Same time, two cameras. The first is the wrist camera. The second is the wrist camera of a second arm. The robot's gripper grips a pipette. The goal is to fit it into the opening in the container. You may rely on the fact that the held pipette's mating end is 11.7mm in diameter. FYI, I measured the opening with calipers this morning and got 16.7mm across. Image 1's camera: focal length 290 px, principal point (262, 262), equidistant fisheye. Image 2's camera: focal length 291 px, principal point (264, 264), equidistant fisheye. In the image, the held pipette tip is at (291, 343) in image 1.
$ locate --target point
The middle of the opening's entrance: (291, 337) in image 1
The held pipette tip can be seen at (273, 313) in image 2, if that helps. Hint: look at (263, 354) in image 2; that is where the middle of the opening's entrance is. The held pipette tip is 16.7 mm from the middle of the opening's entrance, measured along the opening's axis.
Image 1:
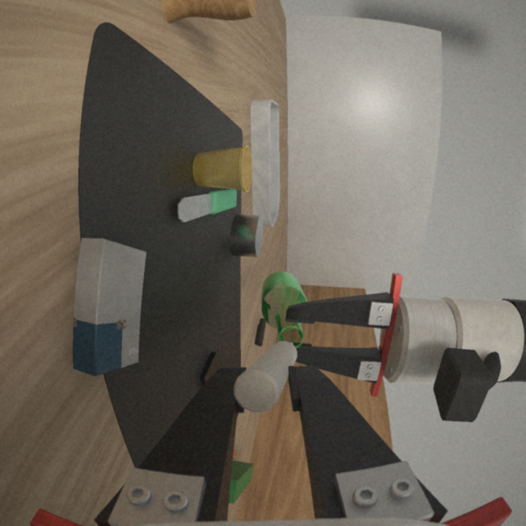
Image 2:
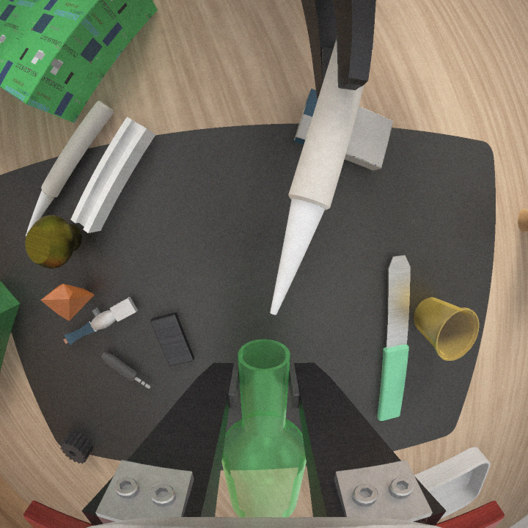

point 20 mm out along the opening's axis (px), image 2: (263, 307)
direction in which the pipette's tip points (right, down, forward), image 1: [0.20, 0.13, 0.97]
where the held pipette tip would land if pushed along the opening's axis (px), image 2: (272, 351)
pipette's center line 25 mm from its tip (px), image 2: (295, 245)
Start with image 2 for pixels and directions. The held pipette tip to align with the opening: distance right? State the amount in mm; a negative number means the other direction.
-3.2
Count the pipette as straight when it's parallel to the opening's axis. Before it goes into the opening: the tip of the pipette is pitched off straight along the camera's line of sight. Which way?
Toward the lens
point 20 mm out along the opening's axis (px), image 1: (293, 350)
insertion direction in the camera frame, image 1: [0.00, -0.18, 0.98]
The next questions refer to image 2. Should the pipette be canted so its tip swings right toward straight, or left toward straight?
Right
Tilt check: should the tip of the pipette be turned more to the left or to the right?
right
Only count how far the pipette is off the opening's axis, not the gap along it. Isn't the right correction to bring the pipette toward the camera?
Yes
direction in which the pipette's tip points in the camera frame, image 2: [-0.29, 0.95, 0.13]
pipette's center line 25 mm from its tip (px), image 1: (287, 349)
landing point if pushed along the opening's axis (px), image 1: (289, 333)
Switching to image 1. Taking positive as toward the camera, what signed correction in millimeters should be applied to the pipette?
-3.6 mm
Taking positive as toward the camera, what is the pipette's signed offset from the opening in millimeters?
+3.6 mm
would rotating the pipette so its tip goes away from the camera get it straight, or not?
no
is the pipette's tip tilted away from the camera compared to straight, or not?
yes
